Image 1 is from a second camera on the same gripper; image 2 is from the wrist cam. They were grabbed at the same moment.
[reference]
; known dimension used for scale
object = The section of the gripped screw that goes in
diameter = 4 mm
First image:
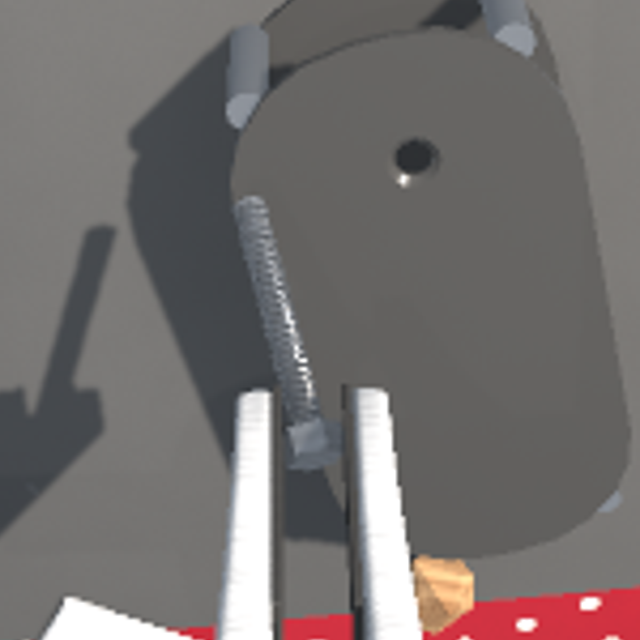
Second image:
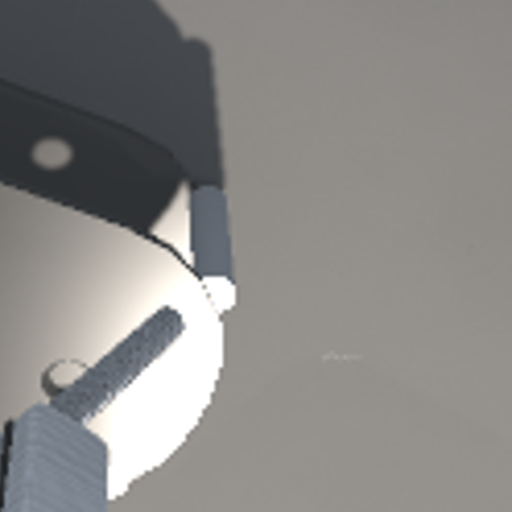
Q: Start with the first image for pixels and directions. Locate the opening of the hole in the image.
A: (413, 161)

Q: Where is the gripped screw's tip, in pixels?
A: (248, 204)

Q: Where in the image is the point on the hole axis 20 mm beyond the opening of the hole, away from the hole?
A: (425, 253)

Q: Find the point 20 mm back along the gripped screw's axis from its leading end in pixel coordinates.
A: (289, 357)

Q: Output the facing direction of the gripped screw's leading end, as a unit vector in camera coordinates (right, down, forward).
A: [-0.24, -0.91, 0.33]

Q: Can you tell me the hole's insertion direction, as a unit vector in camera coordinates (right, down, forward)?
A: [-0.01, -0.64, 0.77]

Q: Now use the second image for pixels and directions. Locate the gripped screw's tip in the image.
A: (171, 321)

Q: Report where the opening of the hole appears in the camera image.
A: (68, 382)

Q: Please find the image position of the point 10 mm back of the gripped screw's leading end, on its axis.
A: (122, 365)

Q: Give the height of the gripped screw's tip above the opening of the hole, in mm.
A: 8.4 mm

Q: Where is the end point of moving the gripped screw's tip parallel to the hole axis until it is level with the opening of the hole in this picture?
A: (169, 274)

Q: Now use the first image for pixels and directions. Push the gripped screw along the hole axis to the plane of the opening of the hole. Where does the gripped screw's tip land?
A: (249, 168)

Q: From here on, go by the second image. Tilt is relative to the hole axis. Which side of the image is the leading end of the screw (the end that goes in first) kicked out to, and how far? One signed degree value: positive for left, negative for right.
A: -32°

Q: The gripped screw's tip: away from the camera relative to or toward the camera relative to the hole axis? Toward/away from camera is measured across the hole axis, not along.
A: toward

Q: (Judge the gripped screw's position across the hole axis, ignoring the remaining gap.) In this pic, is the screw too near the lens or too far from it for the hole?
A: Too near

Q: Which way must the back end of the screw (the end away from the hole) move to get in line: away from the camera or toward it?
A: Away from the camera

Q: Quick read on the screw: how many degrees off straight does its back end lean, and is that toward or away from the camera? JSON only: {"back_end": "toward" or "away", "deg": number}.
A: {"back_end": "toward", "deg": 8}
